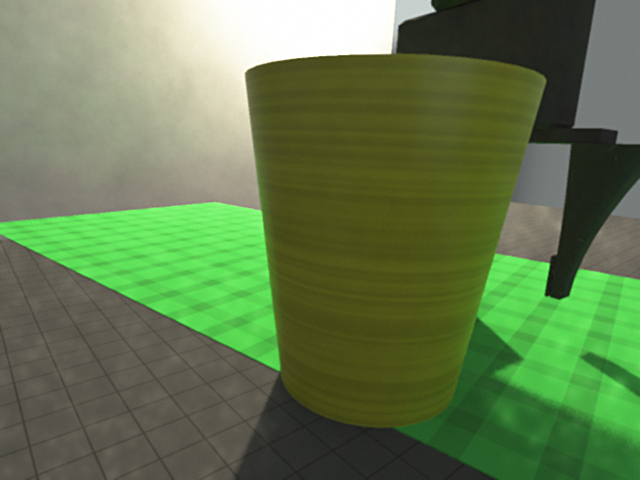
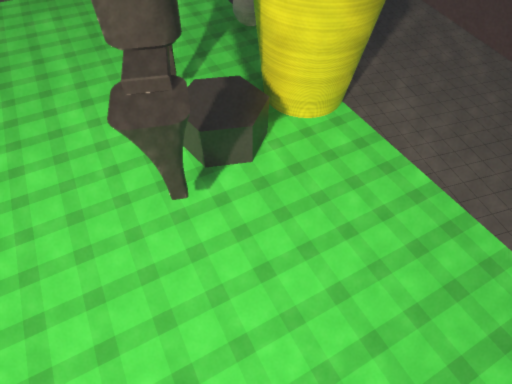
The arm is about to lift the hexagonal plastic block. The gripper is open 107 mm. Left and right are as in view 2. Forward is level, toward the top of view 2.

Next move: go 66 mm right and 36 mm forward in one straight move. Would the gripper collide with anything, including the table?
Yes.
